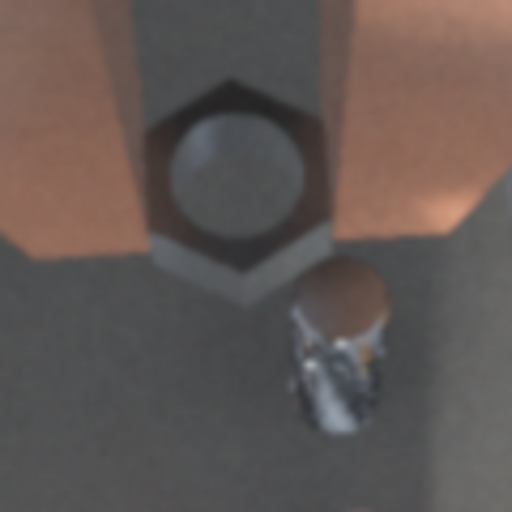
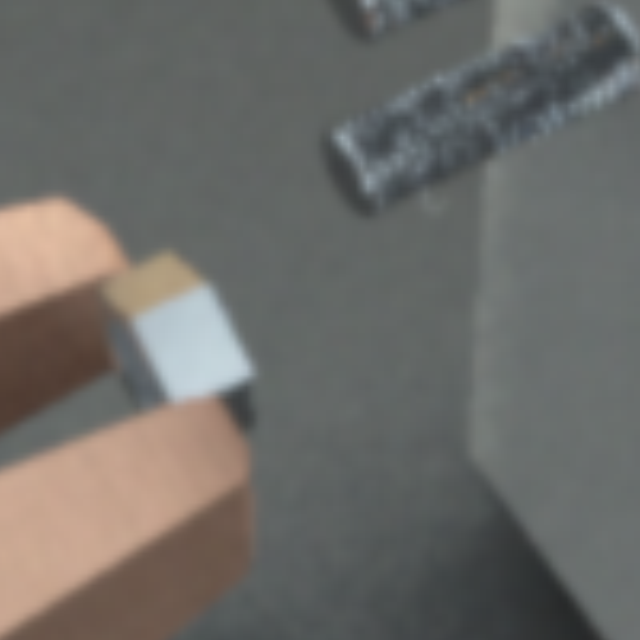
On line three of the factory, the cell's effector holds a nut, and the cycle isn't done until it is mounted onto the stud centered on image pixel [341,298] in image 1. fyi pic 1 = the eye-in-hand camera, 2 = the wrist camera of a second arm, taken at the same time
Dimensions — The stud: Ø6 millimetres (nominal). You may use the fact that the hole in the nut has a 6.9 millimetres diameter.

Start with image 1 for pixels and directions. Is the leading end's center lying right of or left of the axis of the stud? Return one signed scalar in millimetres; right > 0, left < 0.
-5.8
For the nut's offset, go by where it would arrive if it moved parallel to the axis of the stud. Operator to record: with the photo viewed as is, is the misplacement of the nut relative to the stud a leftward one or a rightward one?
Leftward
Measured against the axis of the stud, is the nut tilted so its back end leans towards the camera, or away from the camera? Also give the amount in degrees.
0 deg
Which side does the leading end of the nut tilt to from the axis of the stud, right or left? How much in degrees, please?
0 deg
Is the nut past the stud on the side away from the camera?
Yes
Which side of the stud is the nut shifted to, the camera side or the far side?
The far side, 0.7 mm.
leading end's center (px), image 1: (239, 212)
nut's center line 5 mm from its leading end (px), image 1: (236, 176)
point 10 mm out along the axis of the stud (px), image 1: (344, 237)
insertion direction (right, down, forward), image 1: [-0.02, 0.21, 0.98]
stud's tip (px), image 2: (344, 173)
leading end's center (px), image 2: (216, 337)
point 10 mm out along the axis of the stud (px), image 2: (196, 242)
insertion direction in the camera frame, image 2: [0.90, -0.38, 0.22]
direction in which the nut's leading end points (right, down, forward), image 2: [0.90, -0.39, 0.21]
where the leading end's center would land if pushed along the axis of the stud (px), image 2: (395, 252)
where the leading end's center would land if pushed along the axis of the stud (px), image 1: (244, 287)
